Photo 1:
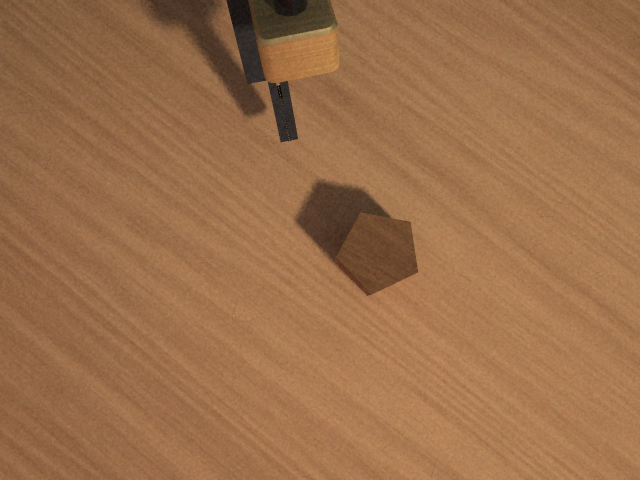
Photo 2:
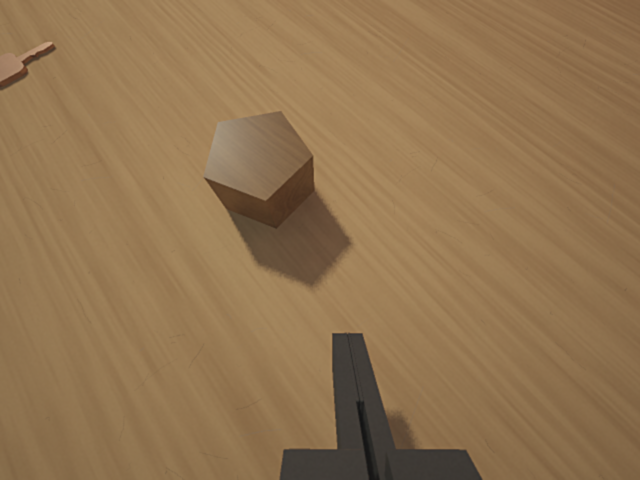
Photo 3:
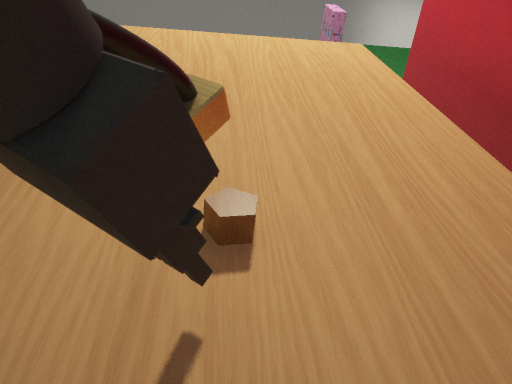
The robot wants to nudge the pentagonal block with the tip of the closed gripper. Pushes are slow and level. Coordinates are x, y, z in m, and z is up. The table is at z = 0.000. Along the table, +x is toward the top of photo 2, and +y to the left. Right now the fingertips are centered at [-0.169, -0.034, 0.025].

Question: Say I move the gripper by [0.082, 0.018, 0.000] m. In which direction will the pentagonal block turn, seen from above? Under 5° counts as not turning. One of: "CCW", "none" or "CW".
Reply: CCW

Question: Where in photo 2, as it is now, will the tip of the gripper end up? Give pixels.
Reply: [303, 162]

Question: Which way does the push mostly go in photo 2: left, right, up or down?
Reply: up

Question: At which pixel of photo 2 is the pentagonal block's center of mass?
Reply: [262, 171]
